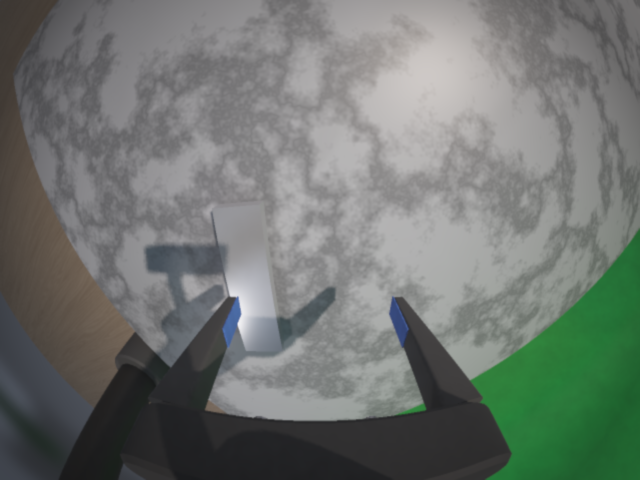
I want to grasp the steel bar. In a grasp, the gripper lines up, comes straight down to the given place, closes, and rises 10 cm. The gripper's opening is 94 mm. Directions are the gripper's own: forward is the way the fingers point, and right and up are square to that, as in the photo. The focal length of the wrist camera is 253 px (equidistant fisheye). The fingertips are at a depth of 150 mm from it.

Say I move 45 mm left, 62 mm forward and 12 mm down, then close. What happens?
It's held firmly, and lifts cleanly.

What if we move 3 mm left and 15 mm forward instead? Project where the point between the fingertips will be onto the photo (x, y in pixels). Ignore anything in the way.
(310, 293)
